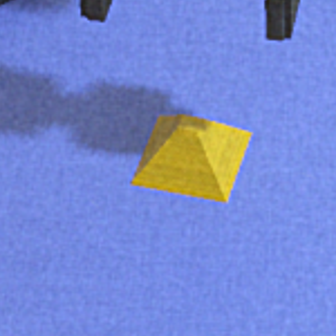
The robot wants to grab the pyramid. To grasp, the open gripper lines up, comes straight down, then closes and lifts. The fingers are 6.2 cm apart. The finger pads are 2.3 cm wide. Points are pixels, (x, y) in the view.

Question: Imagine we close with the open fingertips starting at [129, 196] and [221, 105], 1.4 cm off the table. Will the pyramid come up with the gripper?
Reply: No
